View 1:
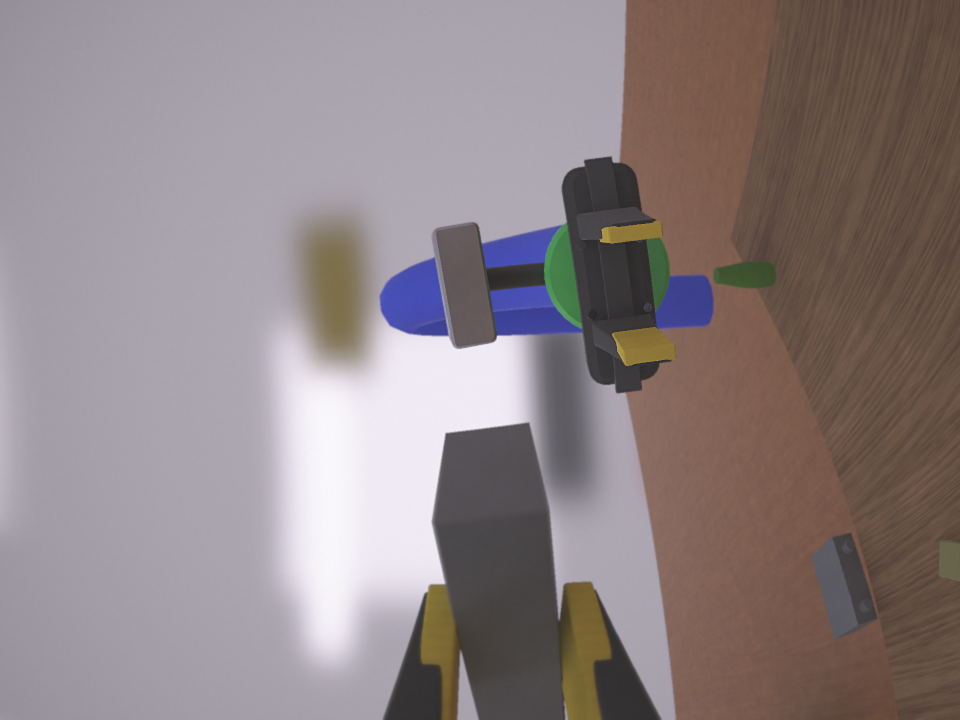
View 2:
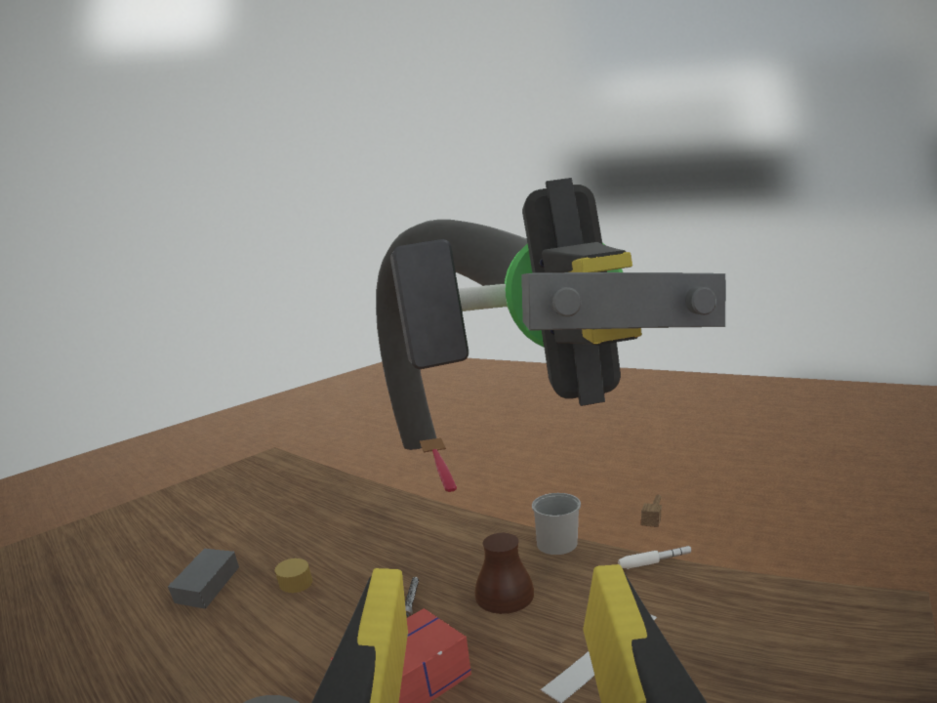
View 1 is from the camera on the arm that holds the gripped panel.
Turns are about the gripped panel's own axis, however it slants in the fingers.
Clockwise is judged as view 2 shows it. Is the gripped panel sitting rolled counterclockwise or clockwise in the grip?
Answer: Clockwise
